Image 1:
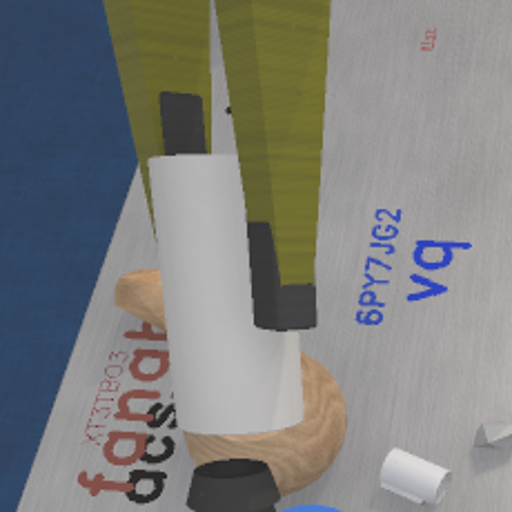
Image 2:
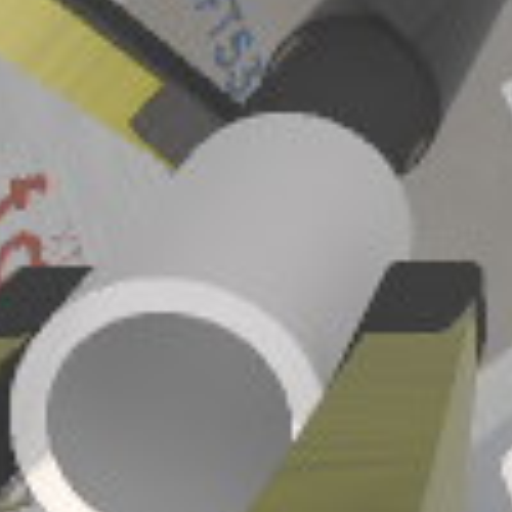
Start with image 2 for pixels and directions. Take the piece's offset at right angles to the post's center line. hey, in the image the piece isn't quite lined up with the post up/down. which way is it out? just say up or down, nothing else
down

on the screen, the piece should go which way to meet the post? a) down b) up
b

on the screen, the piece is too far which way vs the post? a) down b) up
a
